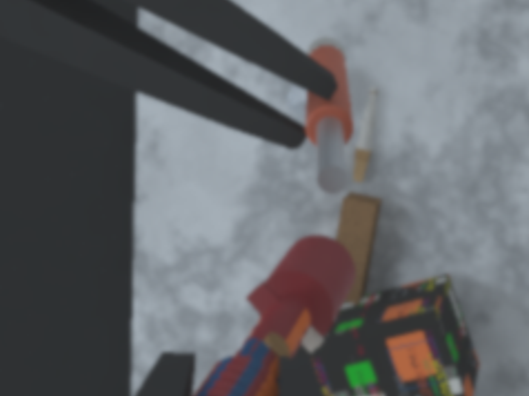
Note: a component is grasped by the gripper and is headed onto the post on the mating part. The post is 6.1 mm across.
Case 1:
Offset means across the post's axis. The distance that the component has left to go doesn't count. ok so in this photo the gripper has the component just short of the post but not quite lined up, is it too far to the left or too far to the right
too far to the left
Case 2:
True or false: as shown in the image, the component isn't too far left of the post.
False
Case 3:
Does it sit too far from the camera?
Yes.
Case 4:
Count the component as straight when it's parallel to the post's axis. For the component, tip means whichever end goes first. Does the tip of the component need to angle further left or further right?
Further left
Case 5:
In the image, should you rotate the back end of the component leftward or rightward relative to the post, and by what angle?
Rightward, 14°
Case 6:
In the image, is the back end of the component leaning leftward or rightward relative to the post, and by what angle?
Leftward, 14°
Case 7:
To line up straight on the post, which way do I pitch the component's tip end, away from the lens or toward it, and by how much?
Toward the lens, 5°
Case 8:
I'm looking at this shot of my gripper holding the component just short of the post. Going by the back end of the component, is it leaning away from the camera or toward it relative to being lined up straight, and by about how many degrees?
Toward the camera, 5°
